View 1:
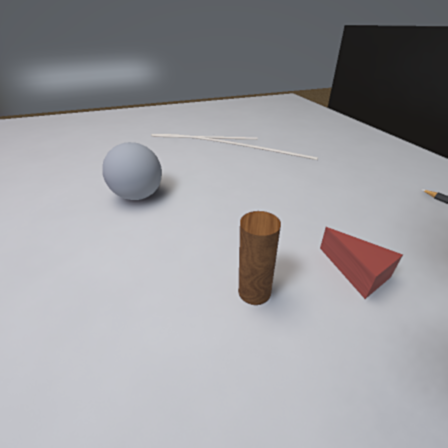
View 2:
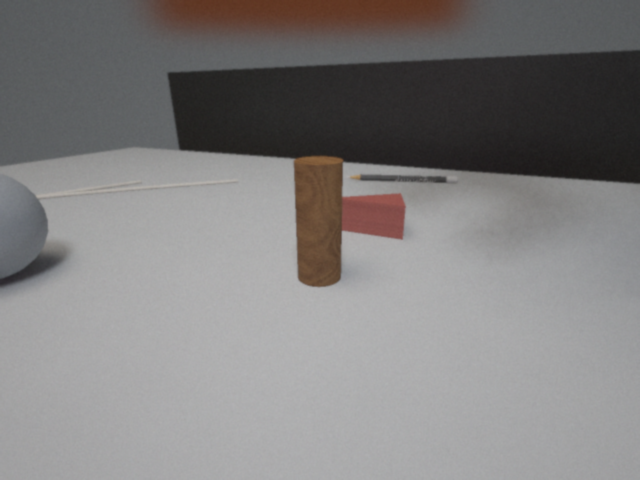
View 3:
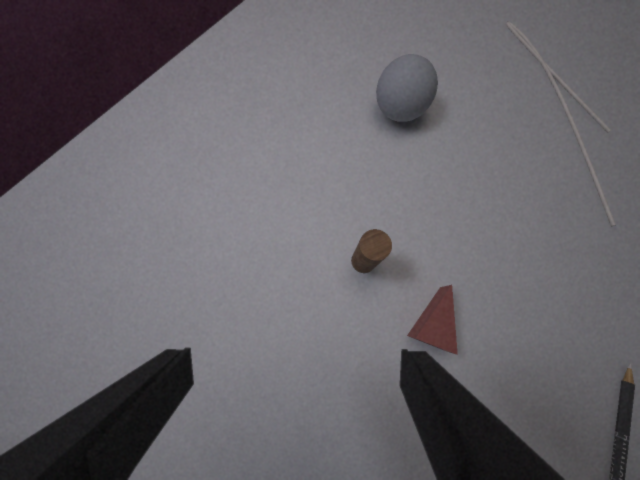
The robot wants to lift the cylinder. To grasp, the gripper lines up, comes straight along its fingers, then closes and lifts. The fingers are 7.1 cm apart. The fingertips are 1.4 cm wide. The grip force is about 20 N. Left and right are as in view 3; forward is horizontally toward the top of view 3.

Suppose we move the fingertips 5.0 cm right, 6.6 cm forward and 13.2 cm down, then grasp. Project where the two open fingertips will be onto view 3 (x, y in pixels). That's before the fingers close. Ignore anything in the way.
[329, 256] and [408, 256]

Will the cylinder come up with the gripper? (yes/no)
yes
